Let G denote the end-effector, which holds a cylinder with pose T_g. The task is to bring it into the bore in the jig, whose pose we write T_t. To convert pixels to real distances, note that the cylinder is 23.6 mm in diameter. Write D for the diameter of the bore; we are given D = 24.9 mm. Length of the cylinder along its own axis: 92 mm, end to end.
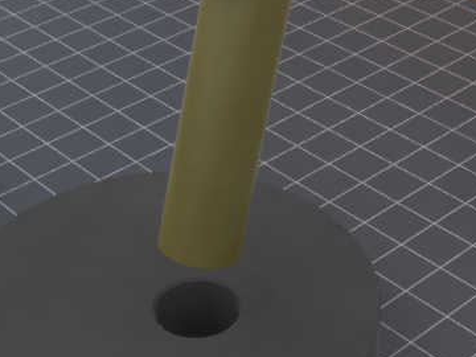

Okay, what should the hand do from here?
Tilt the cylinder's top 12.0° left and 8.5° to the near side, pivoting on its lower end. Shift the cylinder 1.2 mm left. Then push it straight in.
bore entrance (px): (197, 306)
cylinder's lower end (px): (199, 247)
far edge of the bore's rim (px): (196, 278)
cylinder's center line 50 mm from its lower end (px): (230, 82)
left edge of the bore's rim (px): (154, 308)
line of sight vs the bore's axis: 50.1°
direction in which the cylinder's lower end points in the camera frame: [-0.18, 0.94, 0.28]
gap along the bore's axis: 20.9 mm
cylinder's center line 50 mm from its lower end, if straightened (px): (192, 93)
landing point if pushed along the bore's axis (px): (201, 305)
